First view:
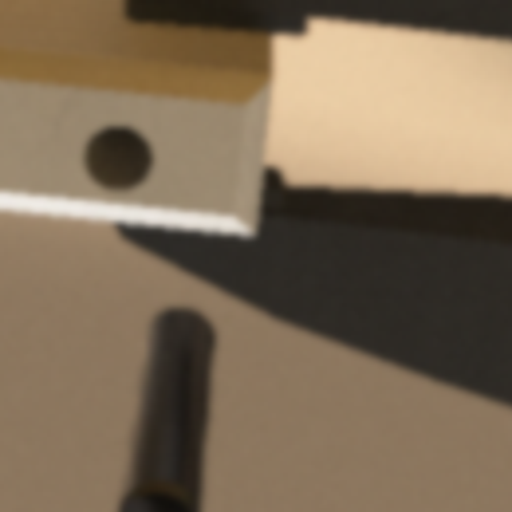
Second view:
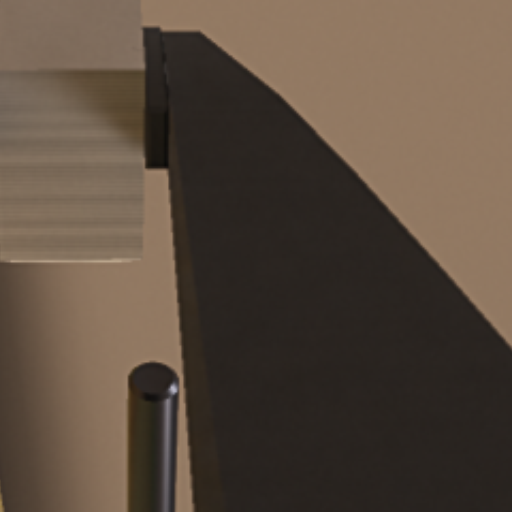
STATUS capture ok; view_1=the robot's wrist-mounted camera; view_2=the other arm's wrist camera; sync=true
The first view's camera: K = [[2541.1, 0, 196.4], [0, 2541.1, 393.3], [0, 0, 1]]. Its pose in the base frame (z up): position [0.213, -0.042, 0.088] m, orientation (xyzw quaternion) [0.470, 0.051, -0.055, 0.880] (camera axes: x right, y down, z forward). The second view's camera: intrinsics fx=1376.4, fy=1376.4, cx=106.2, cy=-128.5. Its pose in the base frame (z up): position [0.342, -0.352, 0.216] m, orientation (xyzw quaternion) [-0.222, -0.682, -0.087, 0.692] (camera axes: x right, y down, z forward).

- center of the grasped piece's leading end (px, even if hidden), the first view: (180, 337)
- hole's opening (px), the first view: (118, 158)
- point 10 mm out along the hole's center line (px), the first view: (112, 193)
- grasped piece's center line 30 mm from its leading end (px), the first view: (163, 485)
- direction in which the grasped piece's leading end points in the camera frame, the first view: [0.04, -0.39, 0.92]
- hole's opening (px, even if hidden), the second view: (80, 197)
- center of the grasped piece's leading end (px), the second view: (153, 377)
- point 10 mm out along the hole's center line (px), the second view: (81, 264)
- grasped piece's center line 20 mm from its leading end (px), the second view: (151, 494)
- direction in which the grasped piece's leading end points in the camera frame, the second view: [0.00, -0.90, -0.44]
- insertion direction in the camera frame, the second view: [0.00, -0.91, -0.42]
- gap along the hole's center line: 21 mm
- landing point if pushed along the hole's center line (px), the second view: (155, 237)
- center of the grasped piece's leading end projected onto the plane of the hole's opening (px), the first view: (186, 252)
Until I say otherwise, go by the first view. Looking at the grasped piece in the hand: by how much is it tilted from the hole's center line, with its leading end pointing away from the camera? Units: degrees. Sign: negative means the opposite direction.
0
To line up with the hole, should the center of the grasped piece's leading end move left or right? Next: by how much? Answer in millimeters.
left, 7 mm
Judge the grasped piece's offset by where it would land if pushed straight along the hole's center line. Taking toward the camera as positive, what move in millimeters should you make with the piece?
8 mm
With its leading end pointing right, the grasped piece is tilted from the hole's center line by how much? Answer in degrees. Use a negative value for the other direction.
1
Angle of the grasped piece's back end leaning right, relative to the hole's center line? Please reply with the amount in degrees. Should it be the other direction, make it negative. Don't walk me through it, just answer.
-1
